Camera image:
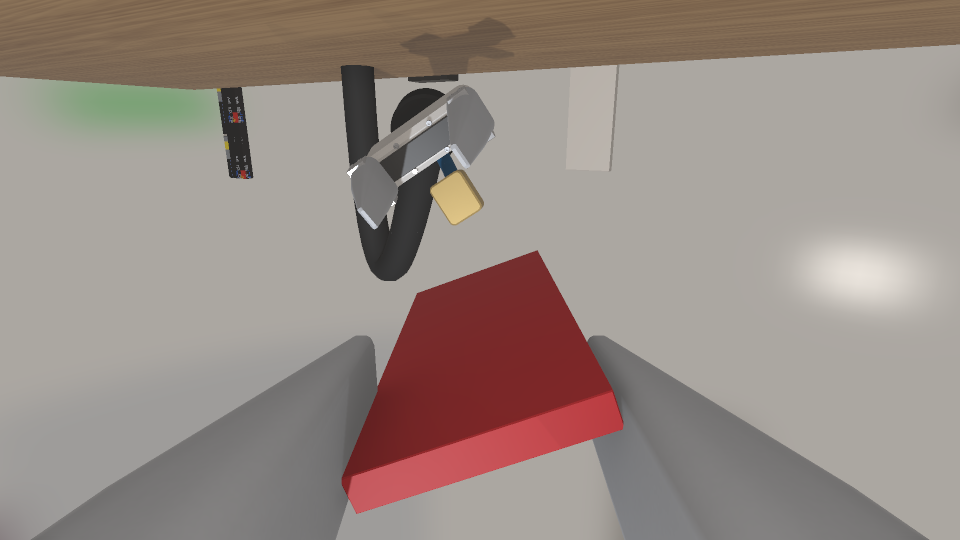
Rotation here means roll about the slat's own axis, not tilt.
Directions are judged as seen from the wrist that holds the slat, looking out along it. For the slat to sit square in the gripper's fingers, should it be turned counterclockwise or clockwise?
Clockwise

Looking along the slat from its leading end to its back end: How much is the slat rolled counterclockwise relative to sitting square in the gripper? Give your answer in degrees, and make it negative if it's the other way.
-20
